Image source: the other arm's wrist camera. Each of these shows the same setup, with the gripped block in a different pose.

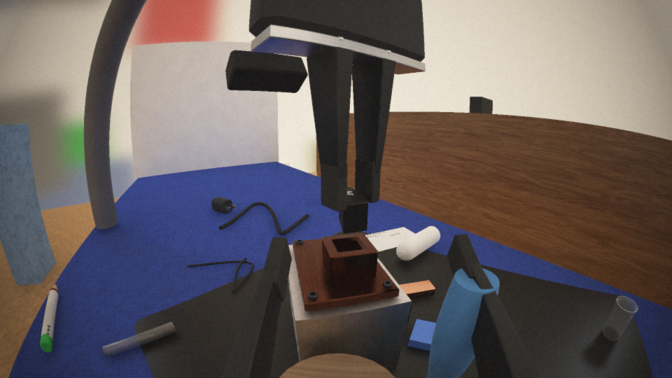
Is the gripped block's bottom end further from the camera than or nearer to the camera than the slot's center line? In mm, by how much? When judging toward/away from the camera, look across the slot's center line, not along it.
1 mm further
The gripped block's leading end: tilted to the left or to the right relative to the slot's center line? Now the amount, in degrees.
0.8 degrees right
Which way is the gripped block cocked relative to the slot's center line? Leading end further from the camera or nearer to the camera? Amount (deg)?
17.3 degrees further
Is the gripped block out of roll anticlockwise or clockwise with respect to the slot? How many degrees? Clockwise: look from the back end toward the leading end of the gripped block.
3.1 degrees clockwise
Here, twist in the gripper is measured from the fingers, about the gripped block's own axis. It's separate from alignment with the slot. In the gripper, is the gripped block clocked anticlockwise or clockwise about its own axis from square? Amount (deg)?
25.7 degrees clockwise
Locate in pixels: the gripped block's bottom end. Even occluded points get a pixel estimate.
[352, 225]
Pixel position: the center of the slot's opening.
[348, 244]
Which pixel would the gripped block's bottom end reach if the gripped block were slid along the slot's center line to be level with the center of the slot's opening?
[352, 243]
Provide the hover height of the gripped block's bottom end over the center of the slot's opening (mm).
12

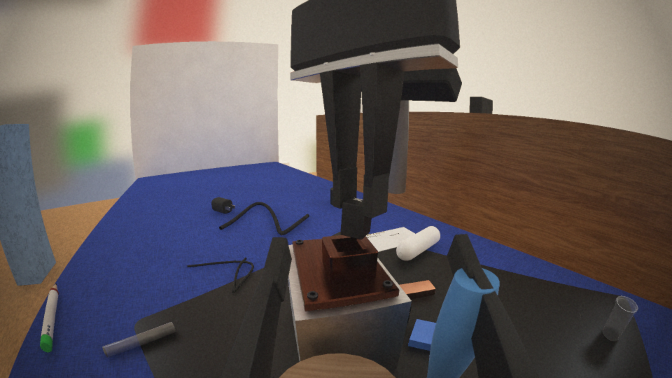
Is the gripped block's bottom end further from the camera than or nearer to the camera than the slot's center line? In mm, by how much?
3 mm further
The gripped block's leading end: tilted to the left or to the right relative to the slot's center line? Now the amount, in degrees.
3.4 degrees left
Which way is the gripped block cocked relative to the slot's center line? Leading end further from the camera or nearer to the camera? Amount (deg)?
1.2 degrees nearer
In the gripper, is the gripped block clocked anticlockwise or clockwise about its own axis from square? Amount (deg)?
18.7 degrees anticlockwise
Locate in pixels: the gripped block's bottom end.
[355, 233]
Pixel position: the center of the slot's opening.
[348, 244]
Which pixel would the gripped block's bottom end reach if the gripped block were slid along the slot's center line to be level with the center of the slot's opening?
[355, 242]
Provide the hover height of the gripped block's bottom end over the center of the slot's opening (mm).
6

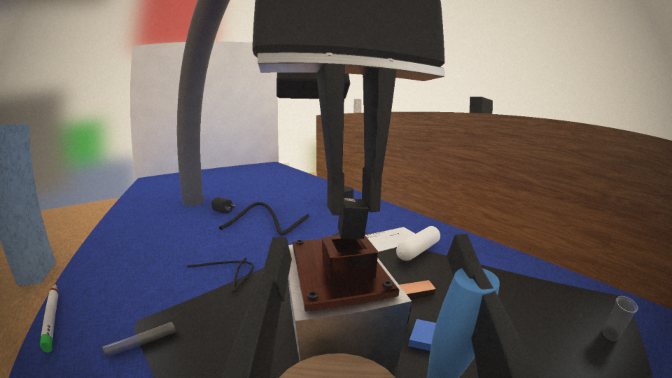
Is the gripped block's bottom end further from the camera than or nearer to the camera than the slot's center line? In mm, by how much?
2 mm further
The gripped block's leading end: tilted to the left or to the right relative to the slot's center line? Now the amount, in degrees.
6.0 degrees left
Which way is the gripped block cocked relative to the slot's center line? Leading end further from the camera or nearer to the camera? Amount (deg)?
4.2 degrees further
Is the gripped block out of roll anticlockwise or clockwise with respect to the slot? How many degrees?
5.7 degrees clockwise
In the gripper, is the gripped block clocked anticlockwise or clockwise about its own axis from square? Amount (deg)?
5.9 degrees clockwise
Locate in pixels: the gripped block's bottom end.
[350, 233]
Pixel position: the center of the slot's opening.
[348, 244]
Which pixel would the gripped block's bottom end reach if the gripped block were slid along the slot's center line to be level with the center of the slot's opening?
[350, 242]
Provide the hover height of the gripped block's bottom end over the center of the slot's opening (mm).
6

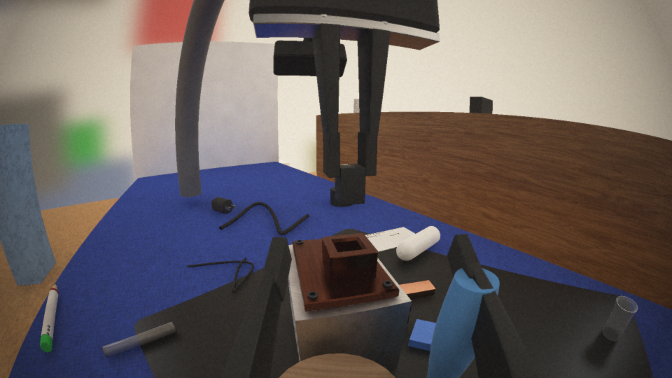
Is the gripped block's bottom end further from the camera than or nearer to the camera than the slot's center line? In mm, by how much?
0 mm
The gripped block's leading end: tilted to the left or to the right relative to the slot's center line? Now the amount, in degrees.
0.0 degrees
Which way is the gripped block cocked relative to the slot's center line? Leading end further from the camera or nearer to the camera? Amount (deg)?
0.0 degrees
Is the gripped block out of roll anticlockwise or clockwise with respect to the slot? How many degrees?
0.0 degrees
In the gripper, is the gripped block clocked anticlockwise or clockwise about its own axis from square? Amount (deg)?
0.0 degrees
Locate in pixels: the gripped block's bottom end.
[349, 201]
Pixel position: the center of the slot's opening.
[348, 244]
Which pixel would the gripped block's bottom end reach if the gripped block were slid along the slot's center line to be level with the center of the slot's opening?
[348, 244]
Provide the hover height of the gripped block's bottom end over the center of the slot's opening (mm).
28

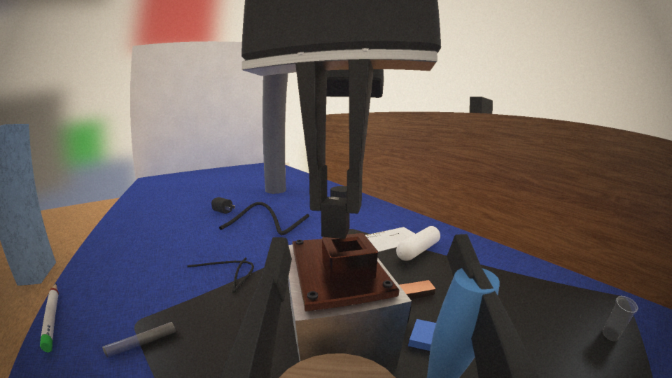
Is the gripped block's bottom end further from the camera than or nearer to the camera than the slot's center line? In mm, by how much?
2 mm nearer
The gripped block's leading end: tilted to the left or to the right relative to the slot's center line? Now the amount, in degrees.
0.1 degrees left
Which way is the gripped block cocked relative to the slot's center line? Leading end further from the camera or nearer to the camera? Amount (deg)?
0.0 degrees
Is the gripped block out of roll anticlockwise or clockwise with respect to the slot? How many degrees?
25.1 degrees clockwise
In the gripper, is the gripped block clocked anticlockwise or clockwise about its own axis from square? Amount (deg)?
0.0 degrees
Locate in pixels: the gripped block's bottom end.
[335, 233]
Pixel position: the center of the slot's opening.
[348, 244]
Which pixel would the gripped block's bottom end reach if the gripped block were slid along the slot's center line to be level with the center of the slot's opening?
[335, 245]
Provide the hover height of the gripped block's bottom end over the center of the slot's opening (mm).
8

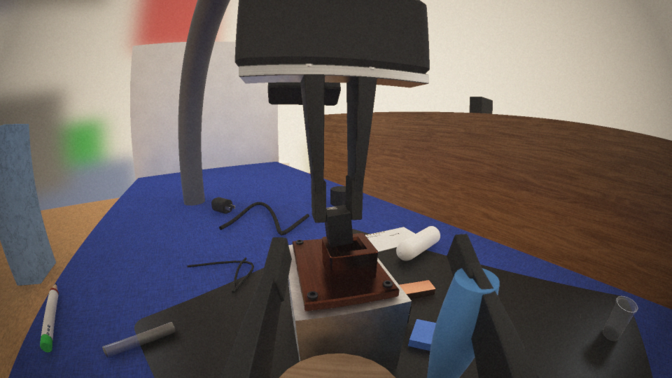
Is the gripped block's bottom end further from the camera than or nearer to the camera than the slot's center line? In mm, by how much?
3 mm further
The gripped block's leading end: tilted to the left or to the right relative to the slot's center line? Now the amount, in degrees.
5.6 degrees right
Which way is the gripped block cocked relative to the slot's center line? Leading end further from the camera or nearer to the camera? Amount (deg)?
2.6 degrees further
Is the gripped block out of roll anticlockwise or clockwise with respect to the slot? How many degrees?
1.3 degrees clockwise
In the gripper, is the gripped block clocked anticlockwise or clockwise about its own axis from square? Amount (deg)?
0.1 degrees anticlockwise
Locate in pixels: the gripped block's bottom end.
[339, 240]
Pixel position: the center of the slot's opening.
[348, 244]
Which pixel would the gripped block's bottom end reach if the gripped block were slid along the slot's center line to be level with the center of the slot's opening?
[339, 241]
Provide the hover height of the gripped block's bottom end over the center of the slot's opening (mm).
1

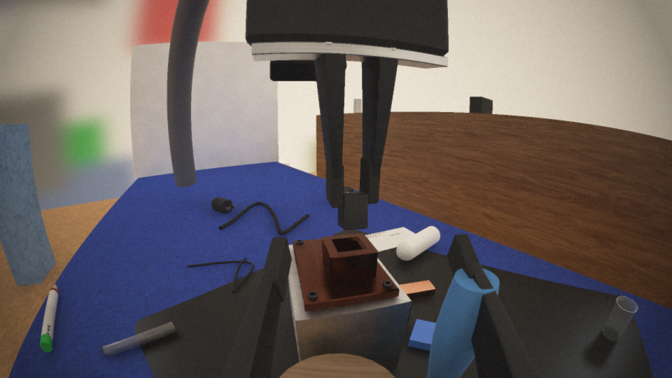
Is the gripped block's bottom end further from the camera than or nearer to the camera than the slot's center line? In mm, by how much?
1 mm nearer
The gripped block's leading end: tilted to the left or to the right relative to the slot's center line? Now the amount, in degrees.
1.0 degrees right
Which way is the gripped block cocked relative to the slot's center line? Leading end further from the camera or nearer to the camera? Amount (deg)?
10.4 degrees nearer
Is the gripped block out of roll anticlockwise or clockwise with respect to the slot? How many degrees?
1.8 degrees anticlockwise
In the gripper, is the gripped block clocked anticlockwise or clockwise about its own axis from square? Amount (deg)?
0.5 degrees anticlockwise
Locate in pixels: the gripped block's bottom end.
[352, 227]
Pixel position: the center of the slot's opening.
[348, 244]
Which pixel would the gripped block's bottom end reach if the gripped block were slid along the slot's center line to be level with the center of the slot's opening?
[351, 244]
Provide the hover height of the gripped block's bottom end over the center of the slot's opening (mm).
12

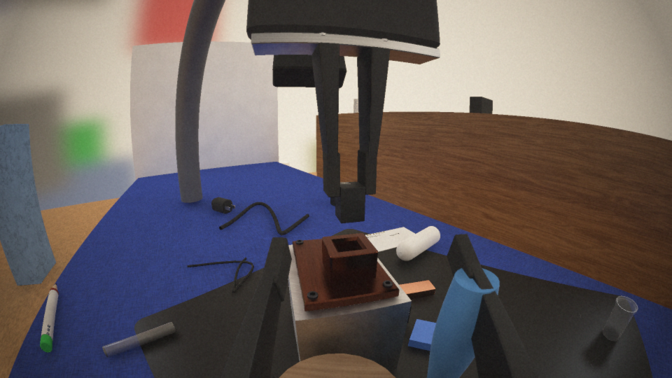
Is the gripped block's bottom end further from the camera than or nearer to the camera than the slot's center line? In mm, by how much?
0 mm
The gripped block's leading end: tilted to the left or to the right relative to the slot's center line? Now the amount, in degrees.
0.3 degrees right
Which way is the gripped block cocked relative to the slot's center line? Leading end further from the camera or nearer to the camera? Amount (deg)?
0.1 degrees further
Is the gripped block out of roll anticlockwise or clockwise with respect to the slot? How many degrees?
0.0 degrees
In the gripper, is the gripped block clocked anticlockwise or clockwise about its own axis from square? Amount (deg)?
0.0 degrees
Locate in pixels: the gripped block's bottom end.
[349, 218]
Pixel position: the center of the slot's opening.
[348, 244]
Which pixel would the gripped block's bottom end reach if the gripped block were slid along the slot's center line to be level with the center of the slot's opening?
[348, 244]
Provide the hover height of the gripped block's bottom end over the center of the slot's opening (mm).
17
